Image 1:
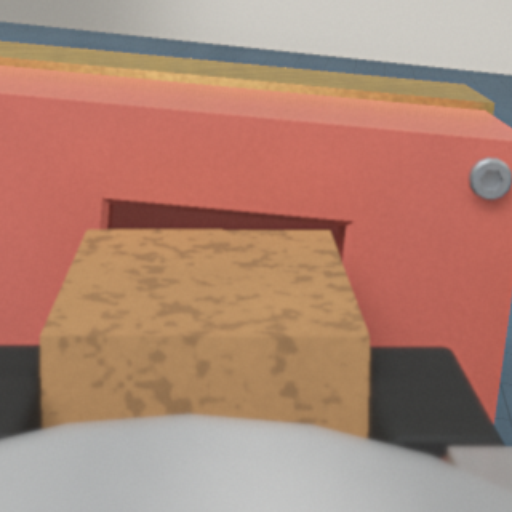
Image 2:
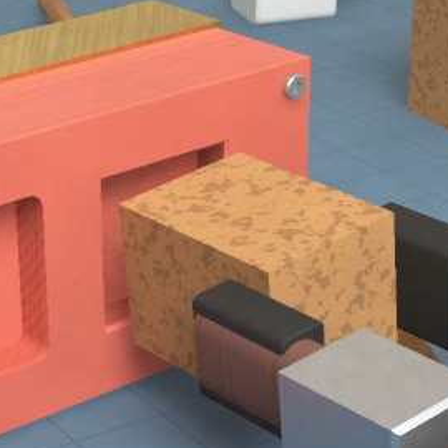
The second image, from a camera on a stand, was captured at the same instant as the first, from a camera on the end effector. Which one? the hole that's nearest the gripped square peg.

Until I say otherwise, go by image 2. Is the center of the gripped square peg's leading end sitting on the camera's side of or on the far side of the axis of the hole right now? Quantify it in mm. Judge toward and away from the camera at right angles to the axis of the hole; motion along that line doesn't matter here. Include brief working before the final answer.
Image 2: leading end at [186, 247], hole at [168, 235]
Image 1: leading end at [208, 346], hole at [216, 330]
Let g be the gap along the axis, d the offset away from image 2's camera, and s the offset downward in image 2
s ≈ 0.5 mm
In image 2 it looks 4.6 mm out along the axis: 0.7 g + 0.71 d = 4.6
In image 1 it looks -1.1 mm across the axis (right is positive): 0.77 d - 0.64 s = -1.1
Solving: g = 7.6 mm, d = -1.0 mm
Final answer: camera's side, 1.0 mm
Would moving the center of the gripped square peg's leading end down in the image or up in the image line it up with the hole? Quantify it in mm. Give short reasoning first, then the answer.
Leading end at [186, 247], hole at [168, 235]
Gap along the axis ≈ 7.6 mm
Pushed straight in, it lands at [164, 236]
Its miss has a component of 2.4 px down in the image
Scale that way ≈ 4.61 px/mm
Offset = 2.4 / 4.61 = 0.5 mm
Final answer: up, 0.5 mm
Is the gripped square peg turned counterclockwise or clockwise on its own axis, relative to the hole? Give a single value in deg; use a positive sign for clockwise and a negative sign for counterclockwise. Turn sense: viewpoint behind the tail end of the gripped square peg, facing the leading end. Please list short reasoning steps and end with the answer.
Across its leading end, its midline runs from [180, 177] to [192, 314]
Matched to the hole, that would run from [185, 175] to [187, 316]
So it's rolled about 5° counterclockwise
Final answer: -5
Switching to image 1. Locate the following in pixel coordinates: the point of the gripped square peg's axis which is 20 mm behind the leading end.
[206, 399]
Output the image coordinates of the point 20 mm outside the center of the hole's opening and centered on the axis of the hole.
[216, 379]
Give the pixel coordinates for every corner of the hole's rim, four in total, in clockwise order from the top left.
[108, 205], [347, 227], [321, 452], [90, 430]
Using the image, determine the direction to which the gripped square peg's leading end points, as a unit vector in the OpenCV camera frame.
[0.02, -0.17, 0.98]
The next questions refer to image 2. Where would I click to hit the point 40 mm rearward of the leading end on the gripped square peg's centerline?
[317, 308]
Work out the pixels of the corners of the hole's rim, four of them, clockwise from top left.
[103, 182], [227, 144], [226, 285], [108, 328]
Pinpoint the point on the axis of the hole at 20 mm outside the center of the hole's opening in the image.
[228, 264]
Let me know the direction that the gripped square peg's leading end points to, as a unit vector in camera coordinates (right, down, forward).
[-0.61, -0.32, 0.73]
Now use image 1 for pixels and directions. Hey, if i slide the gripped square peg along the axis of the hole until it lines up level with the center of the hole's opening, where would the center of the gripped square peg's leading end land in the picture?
[208, 329]
